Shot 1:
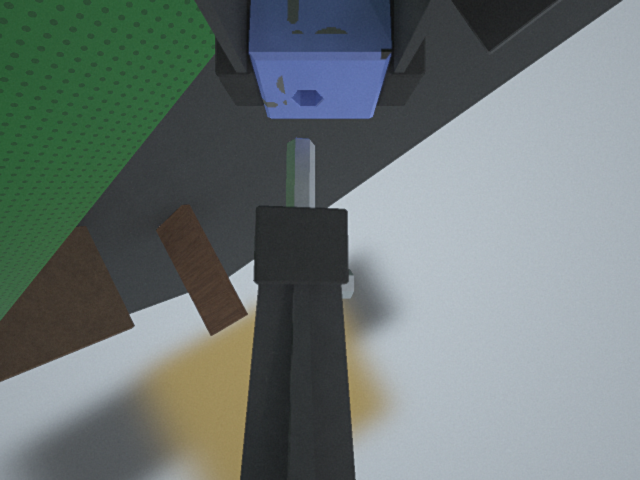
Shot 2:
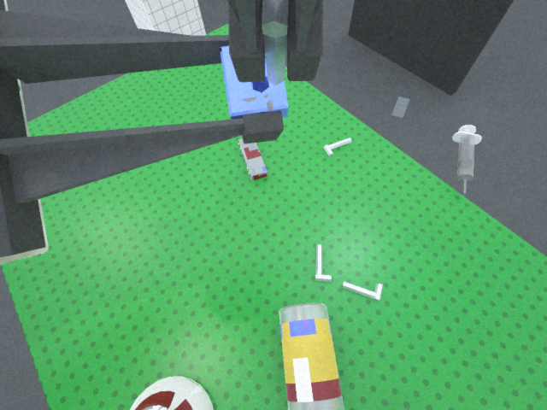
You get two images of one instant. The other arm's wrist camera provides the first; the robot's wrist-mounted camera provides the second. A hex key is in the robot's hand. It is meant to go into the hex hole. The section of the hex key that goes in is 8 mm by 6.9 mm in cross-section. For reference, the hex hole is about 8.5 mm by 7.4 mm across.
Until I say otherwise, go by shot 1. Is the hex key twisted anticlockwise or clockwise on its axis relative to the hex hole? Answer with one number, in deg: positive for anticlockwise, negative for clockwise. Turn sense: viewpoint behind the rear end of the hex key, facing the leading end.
-11
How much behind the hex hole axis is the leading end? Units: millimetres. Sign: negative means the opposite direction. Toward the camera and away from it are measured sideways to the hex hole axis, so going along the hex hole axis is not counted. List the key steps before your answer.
Shot 1: leading end at (301, 143), hex hole at (307, 99)
Shot 2: leading end at (276, 76), hex hole at (260, 83)
Let g be the gap along the axis, d the offset away from shot 1's camera, and s the offset to the right in shot 1
s ≈ -1.6 mm
In shot 1 it looks 11.5 mm out along the axis: 0.84 g + 0.54 d + 0.01 s = 11.5
In shot 2 it looks 6.8 mm across the axis (right is positive): 1.0 d + 0.05 s = 6.8
Solving: g = 9.3 mm, d = 6.9 mm
Final answer: 6.9
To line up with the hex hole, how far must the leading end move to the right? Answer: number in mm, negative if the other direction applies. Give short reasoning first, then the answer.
Leading end at (301, 143), hex hole at (307, 99)
Gap along the axis ≈ 9.2 mm
Pushed straight in, it lands at (301, 113)
Its miss has a component of 5.9 px to the left
Scale that way ≈ 3.61 px/mm
Offset = 5.9 / 3.61 = 1.6 mm
Final answer: 1.6
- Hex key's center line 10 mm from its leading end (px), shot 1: (300, 176)
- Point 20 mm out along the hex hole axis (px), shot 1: (306, 170)
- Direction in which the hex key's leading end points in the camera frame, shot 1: [0.00, -0.99, 0.17]
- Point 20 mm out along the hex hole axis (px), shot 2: (257, 61)
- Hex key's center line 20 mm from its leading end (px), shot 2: (275, 51)
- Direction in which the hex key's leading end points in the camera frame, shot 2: [0.01, -0.03, 1.00]
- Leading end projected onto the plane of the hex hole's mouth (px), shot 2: (276, 85)
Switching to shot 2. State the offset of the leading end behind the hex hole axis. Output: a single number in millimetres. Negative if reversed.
-1.5
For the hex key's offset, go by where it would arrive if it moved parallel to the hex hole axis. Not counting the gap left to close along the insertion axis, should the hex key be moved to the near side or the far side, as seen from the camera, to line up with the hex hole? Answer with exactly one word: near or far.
far
